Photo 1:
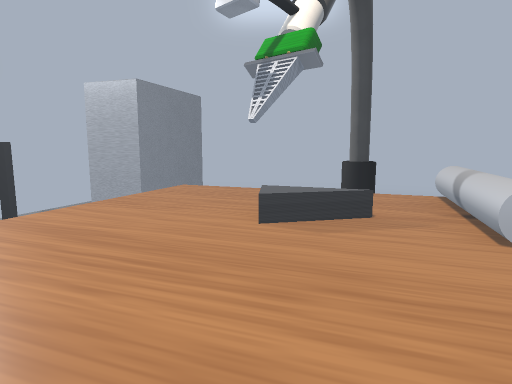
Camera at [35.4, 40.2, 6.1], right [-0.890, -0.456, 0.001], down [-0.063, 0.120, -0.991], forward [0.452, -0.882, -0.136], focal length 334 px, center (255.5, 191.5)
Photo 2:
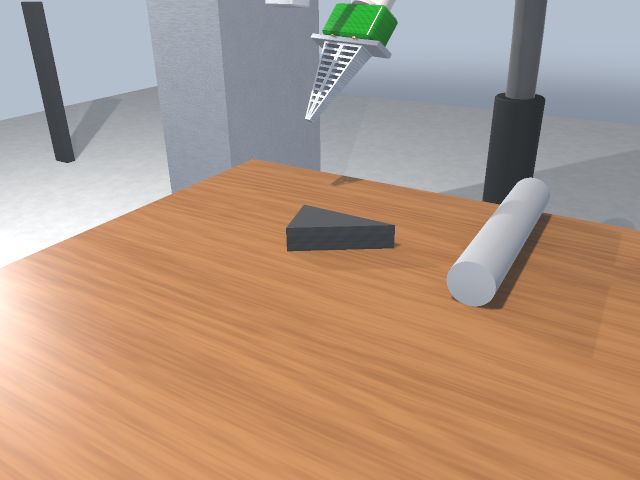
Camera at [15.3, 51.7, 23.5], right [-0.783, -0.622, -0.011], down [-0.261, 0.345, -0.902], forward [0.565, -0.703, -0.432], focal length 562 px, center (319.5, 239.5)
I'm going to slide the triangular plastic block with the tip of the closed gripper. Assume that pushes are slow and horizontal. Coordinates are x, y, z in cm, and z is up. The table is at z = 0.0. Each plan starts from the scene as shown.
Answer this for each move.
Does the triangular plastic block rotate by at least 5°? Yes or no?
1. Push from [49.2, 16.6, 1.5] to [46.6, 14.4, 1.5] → No
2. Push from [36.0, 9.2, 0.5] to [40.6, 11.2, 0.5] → No
